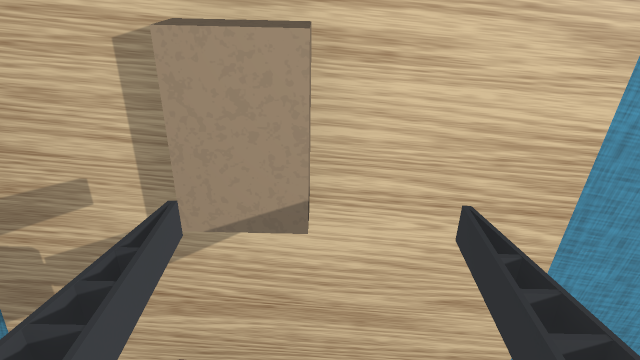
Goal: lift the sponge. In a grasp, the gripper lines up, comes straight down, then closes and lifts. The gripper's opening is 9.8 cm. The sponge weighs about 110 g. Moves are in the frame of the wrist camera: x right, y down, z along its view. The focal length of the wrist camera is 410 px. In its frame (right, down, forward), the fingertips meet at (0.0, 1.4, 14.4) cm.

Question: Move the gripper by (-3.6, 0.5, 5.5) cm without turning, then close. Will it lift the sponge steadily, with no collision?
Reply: Yes.
